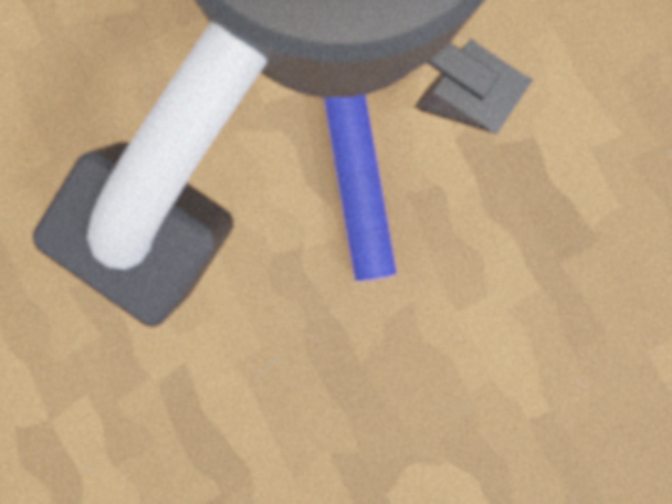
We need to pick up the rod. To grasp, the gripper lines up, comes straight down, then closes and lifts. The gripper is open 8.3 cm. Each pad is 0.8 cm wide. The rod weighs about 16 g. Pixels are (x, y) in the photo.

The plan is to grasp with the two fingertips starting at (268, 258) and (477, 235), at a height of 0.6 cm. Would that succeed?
Yes
